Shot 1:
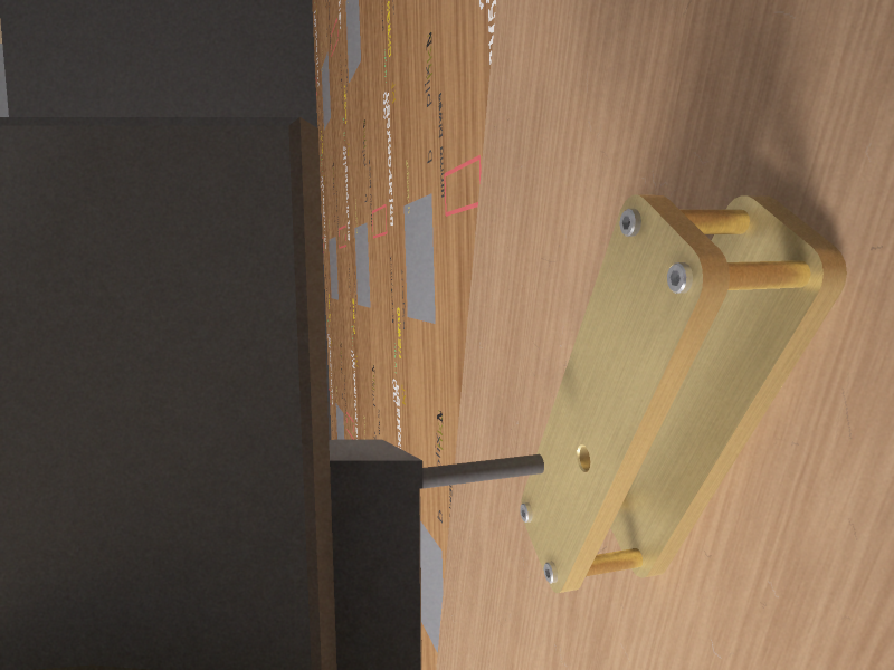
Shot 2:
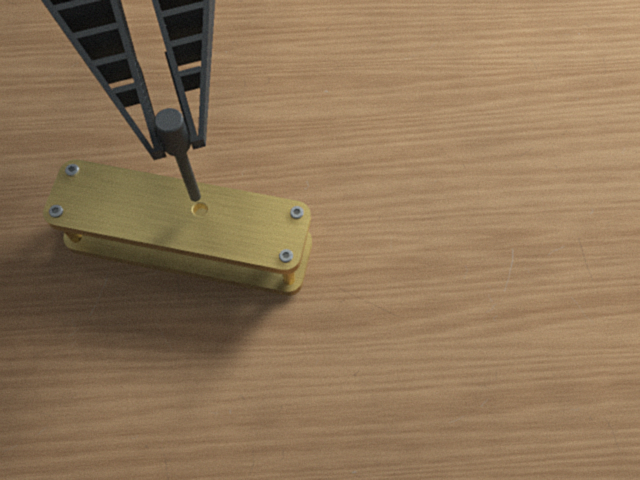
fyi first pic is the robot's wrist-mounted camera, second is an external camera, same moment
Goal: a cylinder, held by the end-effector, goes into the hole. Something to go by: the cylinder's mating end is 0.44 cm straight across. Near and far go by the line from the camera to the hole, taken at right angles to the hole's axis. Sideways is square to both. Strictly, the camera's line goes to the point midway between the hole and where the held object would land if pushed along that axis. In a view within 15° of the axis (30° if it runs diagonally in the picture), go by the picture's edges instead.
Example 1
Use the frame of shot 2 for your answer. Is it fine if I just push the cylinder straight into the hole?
Yes. It's lined up and straight, so push it straight in.
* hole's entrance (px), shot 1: (583, 458)
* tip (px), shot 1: (540, 463)
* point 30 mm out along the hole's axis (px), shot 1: (460, 473)
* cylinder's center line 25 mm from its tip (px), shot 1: (434, 476)
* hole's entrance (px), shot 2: (199, 209)
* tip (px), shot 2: (195, 196)
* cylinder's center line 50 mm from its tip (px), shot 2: (170, 126)
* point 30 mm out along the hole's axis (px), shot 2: (186, 172)
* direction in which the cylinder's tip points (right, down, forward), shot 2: [0.00, 0.40, 0.91]
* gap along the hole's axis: 11 mm
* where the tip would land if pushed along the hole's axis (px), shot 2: (199, 209)
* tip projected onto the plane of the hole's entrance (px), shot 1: (583, 458)

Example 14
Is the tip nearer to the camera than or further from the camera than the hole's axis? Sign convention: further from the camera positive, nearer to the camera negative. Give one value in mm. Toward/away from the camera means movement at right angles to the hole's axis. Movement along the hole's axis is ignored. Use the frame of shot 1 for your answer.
0
